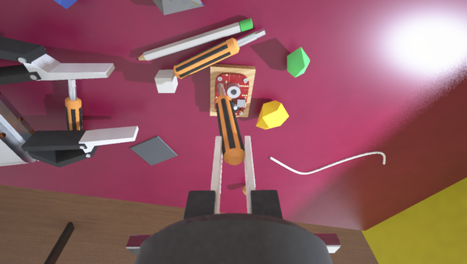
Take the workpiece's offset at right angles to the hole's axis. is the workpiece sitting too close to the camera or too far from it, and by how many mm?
too close to the camera, 11 mm
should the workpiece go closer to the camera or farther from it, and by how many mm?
farther from the camera, 11 mm
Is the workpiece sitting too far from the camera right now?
No
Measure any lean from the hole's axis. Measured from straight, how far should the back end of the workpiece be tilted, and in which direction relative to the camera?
2°, toward the camera
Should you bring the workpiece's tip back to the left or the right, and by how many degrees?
The right, 6°
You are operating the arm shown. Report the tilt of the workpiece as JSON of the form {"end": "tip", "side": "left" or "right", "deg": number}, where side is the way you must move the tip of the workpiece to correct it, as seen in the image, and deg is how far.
{"end": "tip", "side": "right", "deg": 6}
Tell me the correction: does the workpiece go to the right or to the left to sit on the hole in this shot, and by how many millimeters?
To the right, 15 millimeters
